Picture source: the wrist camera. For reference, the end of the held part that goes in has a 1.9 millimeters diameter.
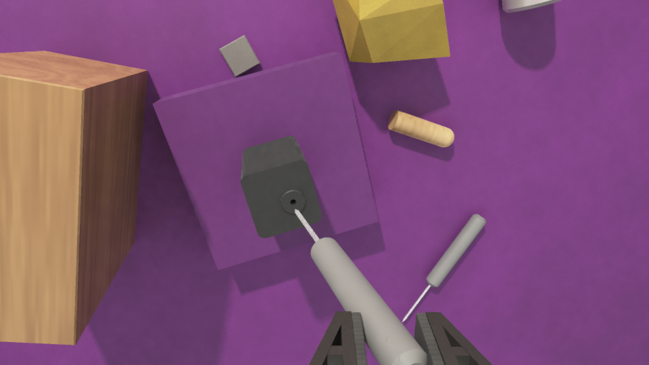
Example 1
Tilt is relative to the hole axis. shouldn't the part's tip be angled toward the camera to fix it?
no
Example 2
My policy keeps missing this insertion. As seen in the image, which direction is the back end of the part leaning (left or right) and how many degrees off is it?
Right, 9 degrees
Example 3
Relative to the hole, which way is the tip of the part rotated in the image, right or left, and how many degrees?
Left, 9 degrees
